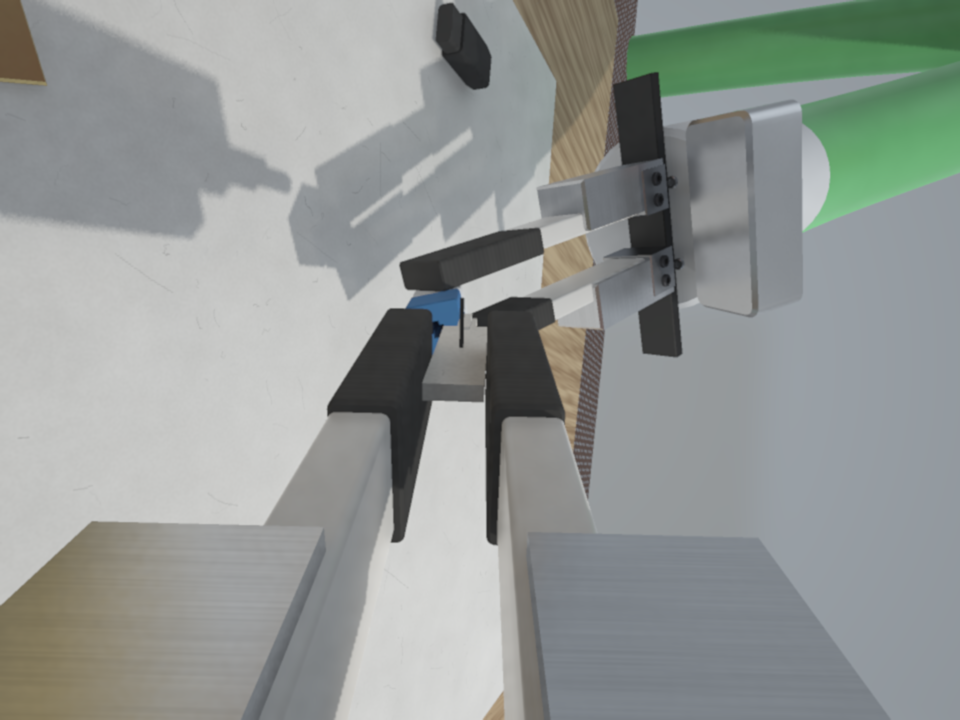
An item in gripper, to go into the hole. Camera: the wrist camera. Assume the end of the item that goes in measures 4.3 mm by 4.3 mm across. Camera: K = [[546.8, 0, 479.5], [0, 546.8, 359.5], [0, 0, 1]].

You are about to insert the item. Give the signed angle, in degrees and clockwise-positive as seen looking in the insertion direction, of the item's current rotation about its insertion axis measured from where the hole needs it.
+13°
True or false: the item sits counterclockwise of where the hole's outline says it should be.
False.
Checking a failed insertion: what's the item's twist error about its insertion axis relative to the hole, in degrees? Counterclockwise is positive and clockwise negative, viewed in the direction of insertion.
-13°
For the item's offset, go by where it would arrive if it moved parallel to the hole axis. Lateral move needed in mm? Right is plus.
-7.5 mm
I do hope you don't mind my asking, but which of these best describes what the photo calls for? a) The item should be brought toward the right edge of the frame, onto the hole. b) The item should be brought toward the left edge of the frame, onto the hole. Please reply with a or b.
b
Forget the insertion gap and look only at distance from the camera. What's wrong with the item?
Too close to the camera.
